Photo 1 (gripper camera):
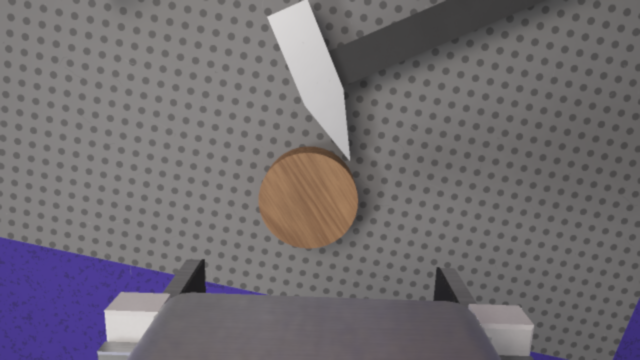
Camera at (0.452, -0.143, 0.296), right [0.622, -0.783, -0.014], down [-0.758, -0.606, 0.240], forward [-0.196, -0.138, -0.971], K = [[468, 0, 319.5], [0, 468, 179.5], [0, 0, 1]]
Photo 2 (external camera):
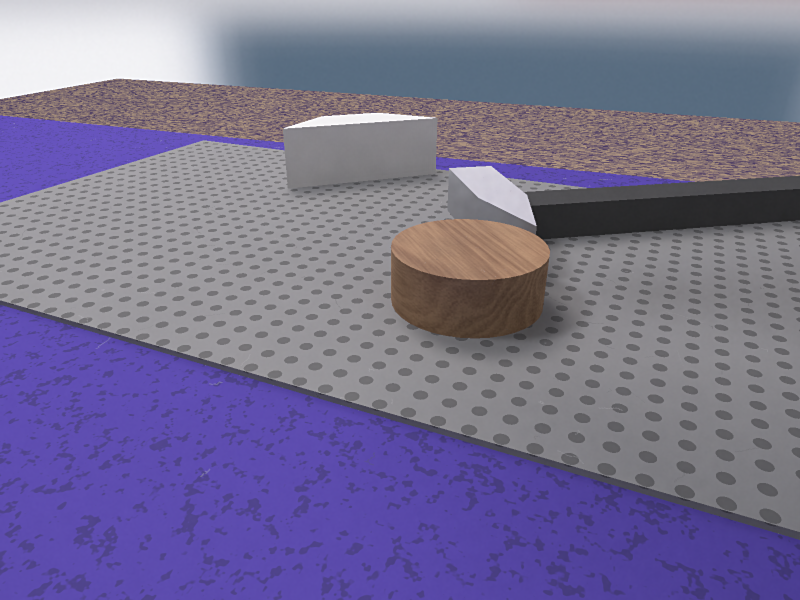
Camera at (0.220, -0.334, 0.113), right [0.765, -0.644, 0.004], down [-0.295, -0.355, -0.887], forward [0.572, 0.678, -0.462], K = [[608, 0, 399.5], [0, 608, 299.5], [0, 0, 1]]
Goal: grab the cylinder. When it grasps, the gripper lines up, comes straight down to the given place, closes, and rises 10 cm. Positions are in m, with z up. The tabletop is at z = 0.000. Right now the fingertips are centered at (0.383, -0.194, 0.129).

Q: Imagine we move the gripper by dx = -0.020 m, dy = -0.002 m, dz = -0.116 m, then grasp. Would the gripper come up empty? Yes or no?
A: No
